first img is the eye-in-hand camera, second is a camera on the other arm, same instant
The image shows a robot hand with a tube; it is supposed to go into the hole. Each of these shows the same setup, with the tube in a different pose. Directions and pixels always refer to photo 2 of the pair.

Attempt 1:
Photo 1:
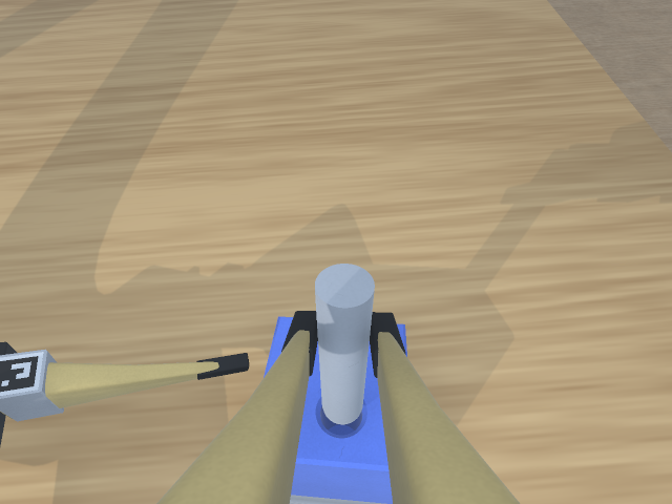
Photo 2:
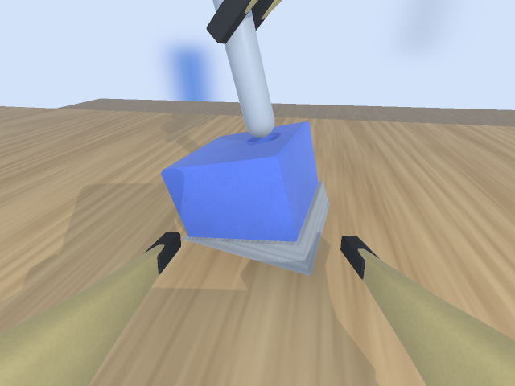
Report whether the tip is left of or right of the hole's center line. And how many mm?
Right, 0.5 mm
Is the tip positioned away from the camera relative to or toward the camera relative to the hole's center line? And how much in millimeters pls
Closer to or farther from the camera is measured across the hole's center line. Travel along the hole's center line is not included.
Away, 0.2 mm

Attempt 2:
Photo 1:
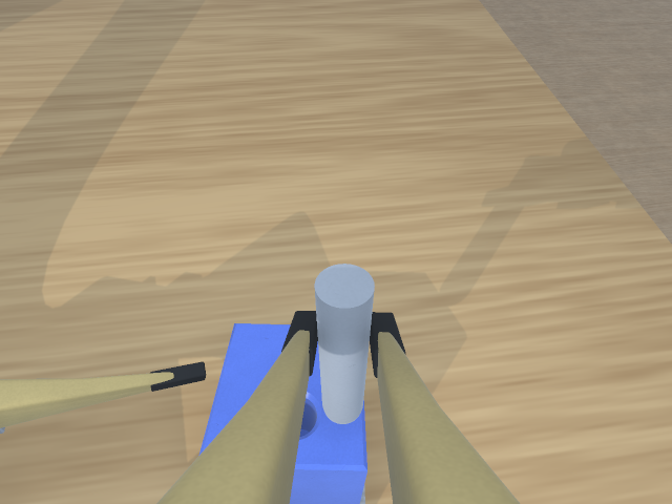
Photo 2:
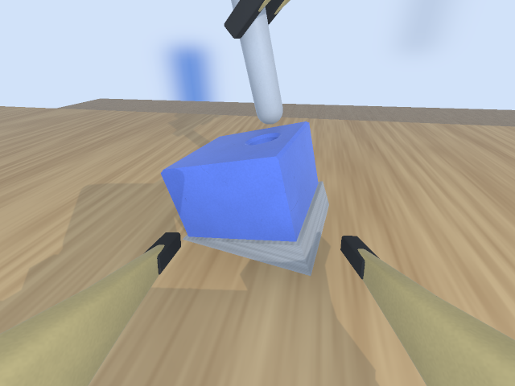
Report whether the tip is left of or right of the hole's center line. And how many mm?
Right, 6.5 mm
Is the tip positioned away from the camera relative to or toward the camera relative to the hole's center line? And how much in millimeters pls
Away, 15.9 mm
